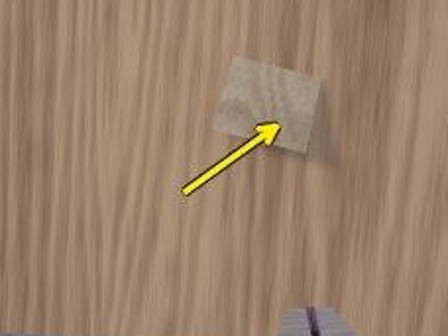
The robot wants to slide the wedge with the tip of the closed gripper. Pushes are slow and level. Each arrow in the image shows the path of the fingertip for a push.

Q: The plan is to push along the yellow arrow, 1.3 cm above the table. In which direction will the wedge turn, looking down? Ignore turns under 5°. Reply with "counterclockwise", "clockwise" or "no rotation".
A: counterclockwise
